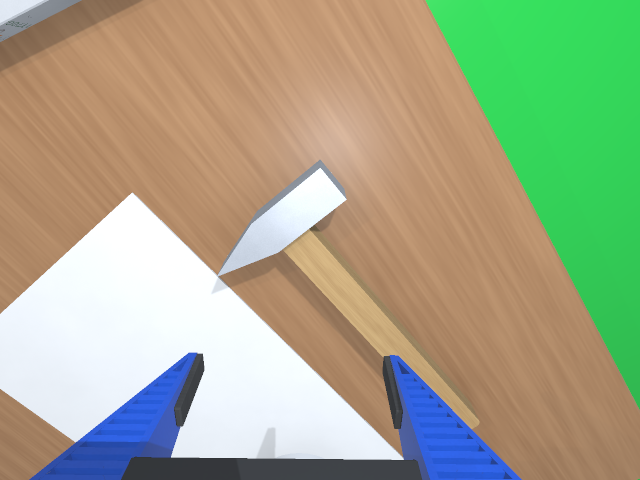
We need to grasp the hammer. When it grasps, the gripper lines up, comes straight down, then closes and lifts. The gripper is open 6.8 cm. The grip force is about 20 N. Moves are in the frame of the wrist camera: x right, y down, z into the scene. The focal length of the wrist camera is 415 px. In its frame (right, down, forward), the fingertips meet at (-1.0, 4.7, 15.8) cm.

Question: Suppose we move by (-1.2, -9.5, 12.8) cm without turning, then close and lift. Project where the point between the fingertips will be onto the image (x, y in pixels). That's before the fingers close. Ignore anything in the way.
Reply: (287, 169)

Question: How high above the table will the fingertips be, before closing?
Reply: 0.7 cm

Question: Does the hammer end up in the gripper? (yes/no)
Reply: no

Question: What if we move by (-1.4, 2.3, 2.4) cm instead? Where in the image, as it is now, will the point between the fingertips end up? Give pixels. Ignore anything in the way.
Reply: (266, 399)

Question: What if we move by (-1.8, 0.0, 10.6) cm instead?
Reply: (275, 313)
